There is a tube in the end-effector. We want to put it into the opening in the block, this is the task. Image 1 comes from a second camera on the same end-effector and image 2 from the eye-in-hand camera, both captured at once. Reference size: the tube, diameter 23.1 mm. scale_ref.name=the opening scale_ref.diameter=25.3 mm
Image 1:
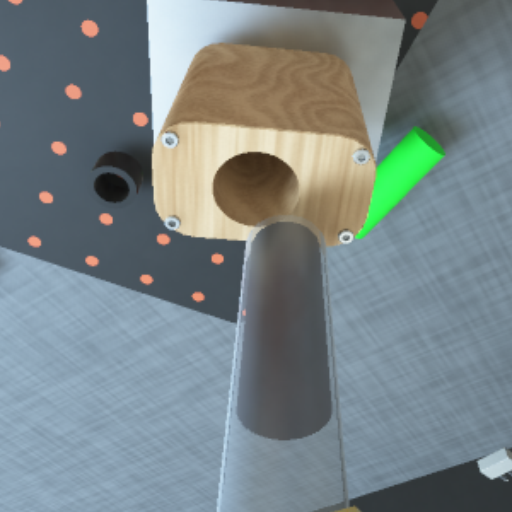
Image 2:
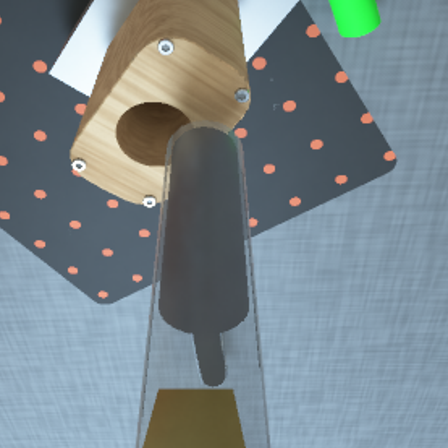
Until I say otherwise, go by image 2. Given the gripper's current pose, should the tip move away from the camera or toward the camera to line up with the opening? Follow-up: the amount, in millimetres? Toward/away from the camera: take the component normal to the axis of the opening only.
away, 2.2 mm
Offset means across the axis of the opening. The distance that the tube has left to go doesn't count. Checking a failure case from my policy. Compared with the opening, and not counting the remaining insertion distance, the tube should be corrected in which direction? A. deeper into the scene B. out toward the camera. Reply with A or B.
A
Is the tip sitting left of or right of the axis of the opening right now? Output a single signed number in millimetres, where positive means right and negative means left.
15.7
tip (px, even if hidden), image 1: (285, 245)
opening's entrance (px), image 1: (256, 190)
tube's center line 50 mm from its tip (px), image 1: (284, 386)
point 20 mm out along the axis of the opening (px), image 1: (252, 231)
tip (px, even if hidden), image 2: (204, 150)
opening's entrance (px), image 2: (155, 135)
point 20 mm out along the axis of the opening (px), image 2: (149, 176)
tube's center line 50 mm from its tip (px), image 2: (204, 283)
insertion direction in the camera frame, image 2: [0.00, -0.57, 0.82]
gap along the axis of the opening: 8.7 mm
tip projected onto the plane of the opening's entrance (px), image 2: (204, 133)
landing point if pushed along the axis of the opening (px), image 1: (286, 228)
